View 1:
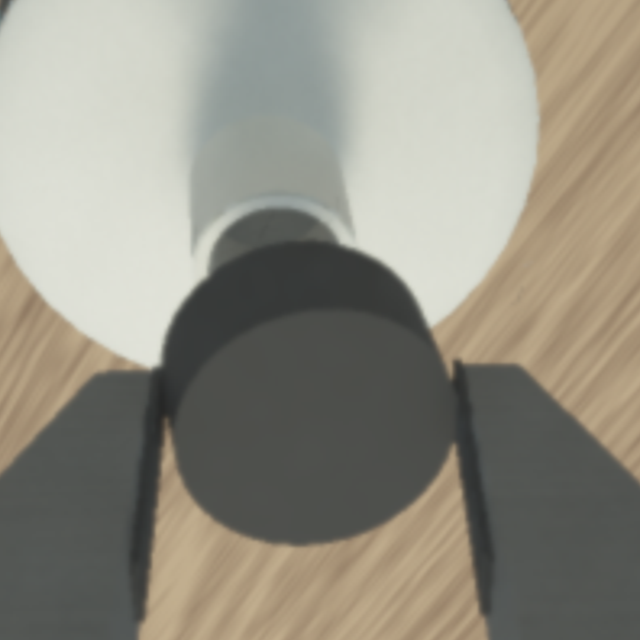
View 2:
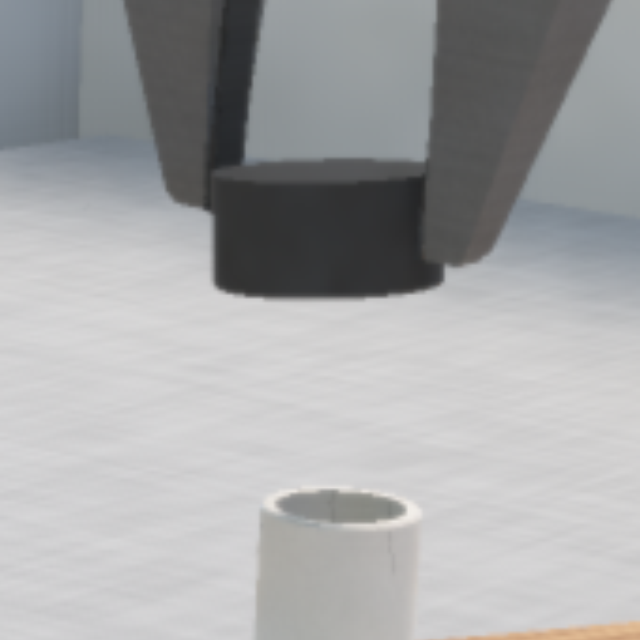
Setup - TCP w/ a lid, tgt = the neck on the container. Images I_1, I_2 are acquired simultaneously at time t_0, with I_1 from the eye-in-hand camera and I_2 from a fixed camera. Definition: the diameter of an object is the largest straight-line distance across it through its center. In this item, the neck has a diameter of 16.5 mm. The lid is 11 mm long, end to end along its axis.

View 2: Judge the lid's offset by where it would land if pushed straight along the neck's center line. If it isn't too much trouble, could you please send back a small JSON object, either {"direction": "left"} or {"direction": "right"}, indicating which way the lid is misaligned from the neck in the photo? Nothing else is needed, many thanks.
{"direction": "left"}
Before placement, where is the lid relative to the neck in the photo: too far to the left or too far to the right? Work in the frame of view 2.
It's too far to the left.
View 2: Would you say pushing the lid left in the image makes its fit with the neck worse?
Yes
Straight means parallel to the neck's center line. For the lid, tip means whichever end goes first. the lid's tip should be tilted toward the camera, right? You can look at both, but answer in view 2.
no
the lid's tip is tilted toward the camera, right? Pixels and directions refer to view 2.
yes
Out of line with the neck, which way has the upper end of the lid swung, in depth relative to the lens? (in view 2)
Away from the lens
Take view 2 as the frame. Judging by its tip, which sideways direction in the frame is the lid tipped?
Right
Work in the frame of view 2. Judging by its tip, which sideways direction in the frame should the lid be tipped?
Left
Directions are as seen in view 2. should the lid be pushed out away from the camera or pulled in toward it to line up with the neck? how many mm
pushed out away from the camera, 4 mm
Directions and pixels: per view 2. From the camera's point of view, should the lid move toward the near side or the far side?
Toward the far side.
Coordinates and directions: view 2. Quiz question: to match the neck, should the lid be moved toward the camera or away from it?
Away from it
